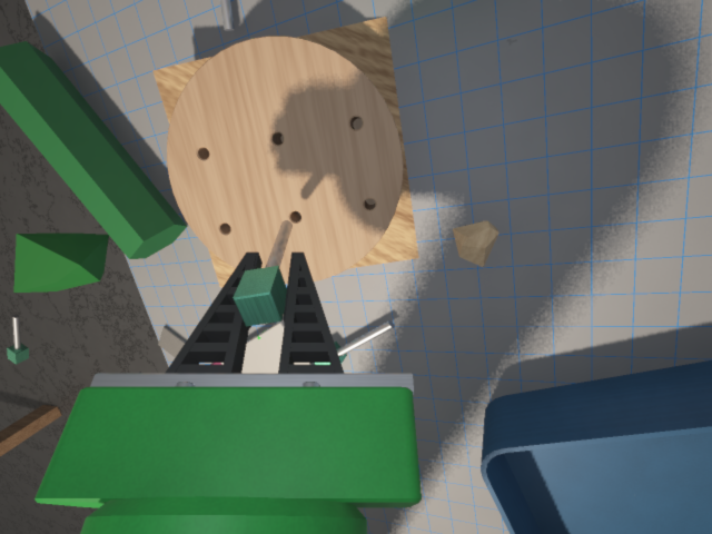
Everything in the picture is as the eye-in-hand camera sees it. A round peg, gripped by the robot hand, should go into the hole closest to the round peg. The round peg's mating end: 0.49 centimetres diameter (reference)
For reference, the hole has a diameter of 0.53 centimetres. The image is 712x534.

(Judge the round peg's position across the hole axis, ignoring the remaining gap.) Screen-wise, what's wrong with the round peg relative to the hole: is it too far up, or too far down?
It's too far down on the screen.
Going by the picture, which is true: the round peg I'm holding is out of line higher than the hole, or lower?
lower
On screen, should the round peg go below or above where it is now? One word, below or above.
above
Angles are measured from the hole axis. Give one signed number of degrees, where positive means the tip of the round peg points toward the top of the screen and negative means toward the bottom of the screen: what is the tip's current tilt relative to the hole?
14
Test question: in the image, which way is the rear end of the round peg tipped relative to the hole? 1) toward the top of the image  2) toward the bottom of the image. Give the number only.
2
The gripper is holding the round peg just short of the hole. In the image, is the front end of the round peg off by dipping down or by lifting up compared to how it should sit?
up
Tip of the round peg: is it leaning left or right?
Left.
